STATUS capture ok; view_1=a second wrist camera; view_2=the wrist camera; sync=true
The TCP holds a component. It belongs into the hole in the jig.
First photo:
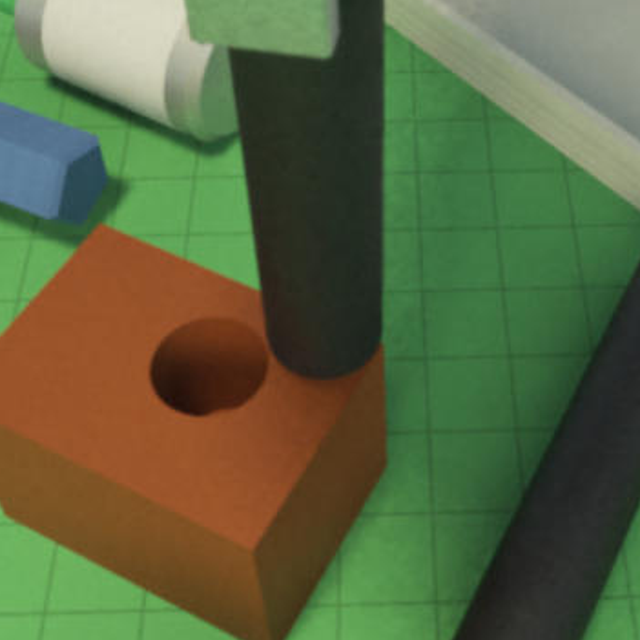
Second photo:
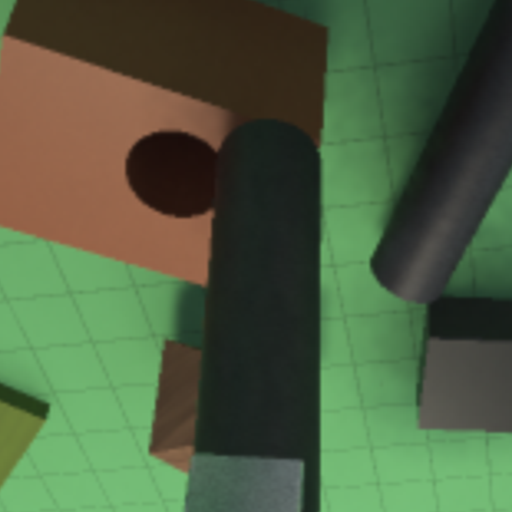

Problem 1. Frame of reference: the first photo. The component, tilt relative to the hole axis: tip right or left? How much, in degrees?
0 degrees
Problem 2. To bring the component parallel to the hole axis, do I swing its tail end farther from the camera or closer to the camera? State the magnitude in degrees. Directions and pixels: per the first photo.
Farther, 4 degrees
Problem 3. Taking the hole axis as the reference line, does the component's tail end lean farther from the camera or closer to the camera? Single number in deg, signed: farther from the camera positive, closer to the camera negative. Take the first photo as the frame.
-4
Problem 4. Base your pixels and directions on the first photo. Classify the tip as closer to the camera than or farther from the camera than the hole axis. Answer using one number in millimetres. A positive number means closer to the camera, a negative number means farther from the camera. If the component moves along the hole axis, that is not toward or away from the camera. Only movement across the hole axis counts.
-0.2
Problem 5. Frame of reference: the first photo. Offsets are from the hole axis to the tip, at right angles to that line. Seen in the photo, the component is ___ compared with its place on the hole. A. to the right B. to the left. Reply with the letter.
A
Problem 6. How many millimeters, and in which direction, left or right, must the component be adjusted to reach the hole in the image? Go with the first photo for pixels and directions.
15.7 mm, left
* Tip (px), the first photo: (324, 328)
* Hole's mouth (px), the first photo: (209, 365)
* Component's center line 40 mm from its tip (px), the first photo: (311, 130)
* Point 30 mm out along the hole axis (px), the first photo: (178, 217)
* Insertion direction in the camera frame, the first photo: [0.00, 0.67, 0.74]
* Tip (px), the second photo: (269, 163)
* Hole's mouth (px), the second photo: (176, 175)
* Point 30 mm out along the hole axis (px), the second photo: (152, 306)
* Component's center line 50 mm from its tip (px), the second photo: (258, 427)
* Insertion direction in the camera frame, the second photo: [0.02, -0.80, 0.60]
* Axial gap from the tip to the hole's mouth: 3.8 mm
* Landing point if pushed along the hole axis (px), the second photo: (271, 147)
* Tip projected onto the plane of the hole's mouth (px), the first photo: (326, 345)
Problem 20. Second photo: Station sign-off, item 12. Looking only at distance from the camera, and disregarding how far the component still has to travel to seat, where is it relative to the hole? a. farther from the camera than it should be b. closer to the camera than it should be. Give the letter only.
b
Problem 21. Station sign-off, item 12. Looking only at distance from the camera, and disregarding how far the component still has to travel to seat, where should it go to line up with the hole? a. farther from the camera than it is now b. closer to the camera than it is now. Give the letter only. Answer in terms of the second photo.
a
